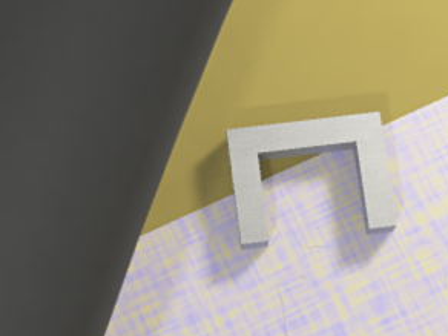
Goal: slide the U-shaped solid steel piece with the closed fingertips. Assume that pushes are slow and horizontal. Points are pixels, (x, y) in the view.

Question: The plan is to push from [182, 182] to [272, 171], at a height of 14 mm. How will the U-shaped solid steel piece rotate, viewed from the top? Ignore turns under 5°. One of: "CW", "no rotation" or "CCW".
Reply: no rotation
